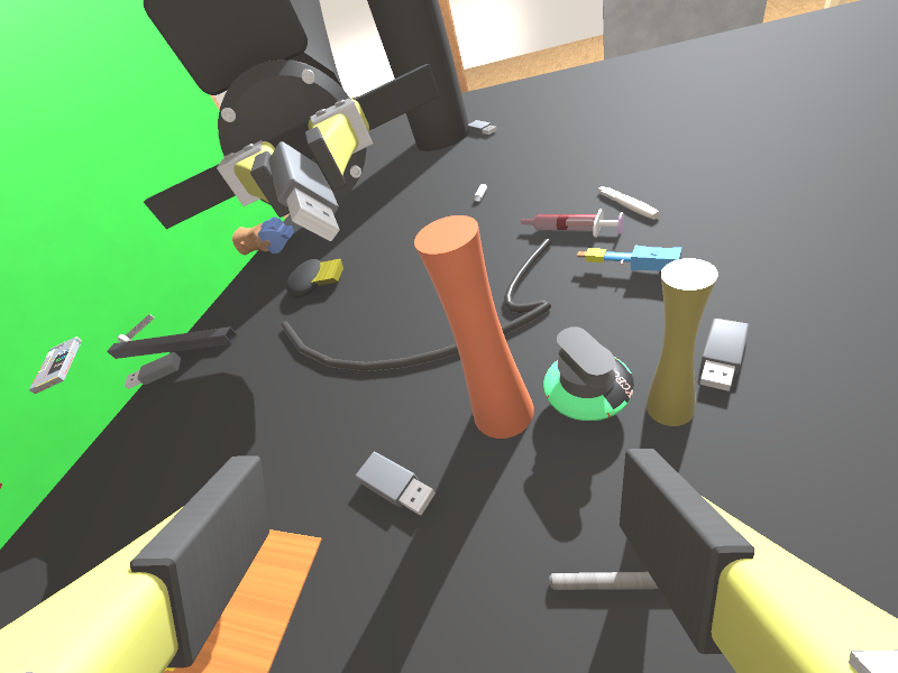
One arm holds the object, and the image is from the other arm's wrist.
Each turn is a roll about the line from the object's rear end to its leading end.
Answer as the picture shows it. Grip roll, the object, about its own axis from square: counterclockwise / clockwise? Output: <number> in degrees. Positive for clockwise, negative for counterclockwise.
-29

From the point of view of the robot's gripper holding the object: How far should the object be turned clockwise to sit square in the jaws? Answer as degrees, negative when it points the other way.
-29

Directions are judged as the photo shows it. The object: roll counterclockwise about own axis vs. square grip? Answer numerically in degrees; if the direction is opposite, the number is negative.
29
